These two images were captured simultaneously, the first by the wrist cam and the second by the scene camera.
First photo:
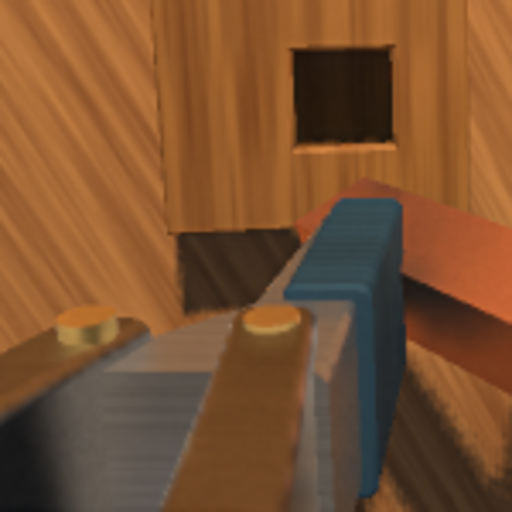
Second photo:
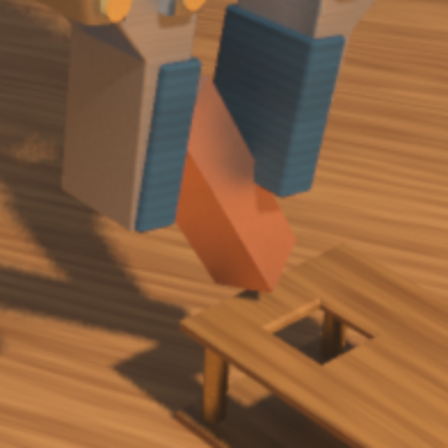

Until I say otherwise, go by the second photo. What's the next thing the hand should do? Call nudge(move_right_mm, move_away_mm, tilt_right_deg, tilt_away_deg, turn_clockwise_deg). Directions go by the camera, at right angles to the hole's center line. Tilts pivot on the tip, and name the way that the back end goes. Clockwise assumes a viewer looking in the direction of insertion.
nudge(13.6, -12.9, 20, 25, 21)
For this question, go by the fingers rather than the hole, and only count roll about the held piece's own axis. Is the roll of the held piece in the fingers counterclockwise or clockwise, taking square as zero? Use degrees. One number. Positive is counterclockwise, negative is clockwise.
21.7
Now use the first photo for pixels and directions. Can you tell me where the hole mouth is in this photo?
x=343, y=99
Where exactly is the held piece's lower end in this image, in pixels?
x=345, y=235
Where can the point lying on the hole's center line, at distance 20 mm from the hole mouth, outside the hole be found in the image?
x=344, y=128
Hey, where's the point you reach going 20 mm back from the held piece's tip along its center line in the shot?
x=427, y=272
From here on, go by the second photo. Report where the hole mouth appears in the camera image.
x=320, y=330
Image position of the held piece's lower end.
x=255, y=261
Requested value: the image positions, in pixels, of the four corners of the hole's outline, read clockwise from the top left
x=266, y=327, x=320, y=300, x=375, y=333, x=321, y=362
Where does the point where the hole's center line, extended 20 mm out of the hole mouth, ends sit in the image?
x=332, y=240
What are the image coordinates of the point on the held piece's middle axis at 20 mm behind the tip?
x=221, y=203
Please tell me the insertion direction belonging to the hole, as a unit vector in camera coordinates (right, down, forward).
[0.05, 0.78, 0.63]
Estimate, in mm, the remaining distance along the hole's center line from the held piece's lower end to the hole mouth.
6.0 mm
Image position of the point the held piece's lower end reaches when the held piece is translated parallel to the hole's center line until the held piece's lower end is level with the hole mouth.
x=253, y=287
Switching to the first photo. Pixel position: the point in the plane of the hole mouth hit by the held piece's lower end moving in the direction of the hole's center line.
x=344, y=222
